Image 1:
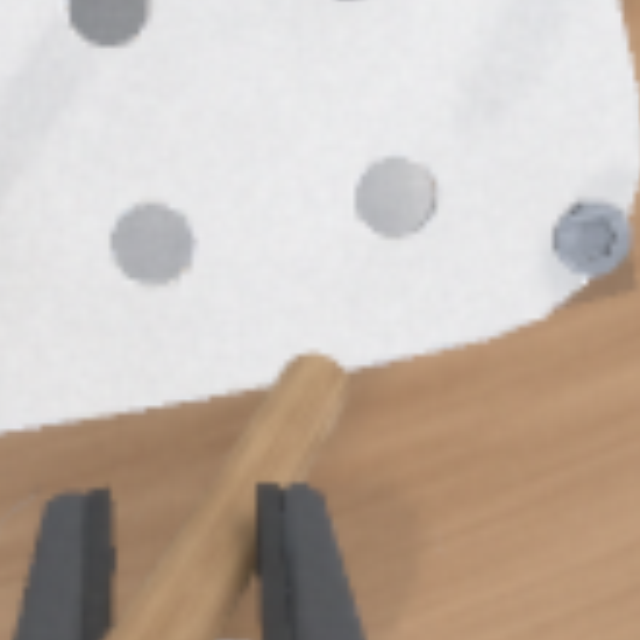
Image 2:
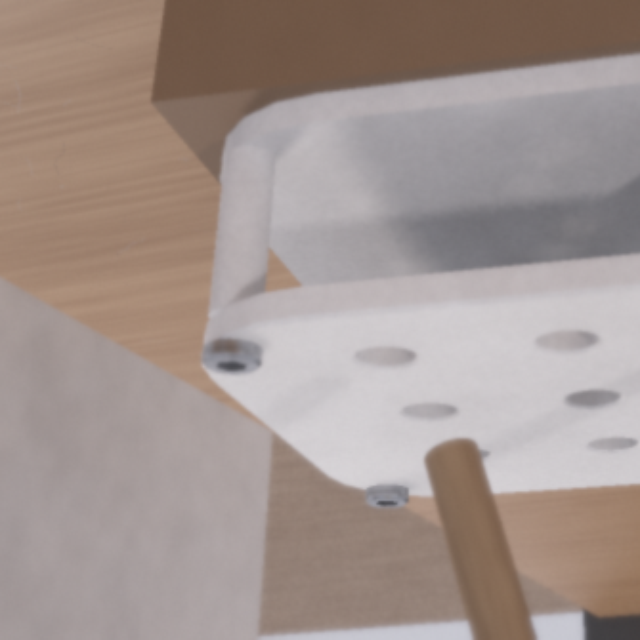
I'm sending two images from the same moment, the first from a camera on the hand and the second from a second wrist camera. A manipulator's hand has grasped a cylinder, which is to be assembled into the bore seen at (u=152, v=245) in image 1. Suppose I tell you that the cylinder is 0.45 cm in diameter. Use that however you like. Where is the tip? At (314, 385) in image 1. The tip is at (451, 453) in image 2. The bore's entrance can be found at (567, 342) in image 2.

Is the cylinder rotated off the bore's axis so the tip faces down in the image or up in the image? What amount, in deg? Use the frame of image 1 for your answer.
up, 13 degrees
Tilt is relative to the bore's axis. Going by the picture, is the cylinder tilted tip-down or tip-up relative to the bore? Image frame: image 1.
tip-up
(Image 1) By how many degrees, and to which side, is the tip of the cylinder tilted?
15° to the right
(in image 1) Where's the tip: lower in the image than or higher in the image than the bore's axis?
lower
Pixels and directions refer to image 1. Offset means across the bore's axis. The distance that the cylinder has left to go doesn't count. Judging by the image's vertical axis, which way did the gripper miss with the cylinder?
Down
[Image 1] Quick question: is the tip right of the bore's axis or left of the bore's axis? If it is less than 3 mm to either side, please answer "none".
right
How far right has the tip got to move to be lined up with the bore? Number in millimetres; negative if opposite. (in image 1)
-10
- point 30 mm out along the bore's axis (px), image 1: (146, 279)
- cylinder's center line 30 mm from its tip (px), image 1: (190, 593)
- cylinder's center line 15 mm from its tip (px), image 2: (503, 634)
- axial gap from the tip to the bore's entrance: 12 mm
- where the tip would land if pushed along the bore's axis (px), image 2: (450, 311)
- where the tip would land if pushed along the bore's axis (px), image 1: (301, 362)
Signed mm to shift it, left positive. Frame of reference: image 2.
-10 mm
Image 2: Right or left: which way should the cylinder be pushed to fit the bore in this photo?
It should be pushed to the right.
